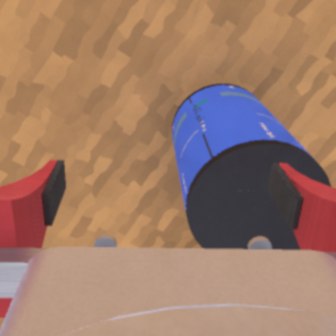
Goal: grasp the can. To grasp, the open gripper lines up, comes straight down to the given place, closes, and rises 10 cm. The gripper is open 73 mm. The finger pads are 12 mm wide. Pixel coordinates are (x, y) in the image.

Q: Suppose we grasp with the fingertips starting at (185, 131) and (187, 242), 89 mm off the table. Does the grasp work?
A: No
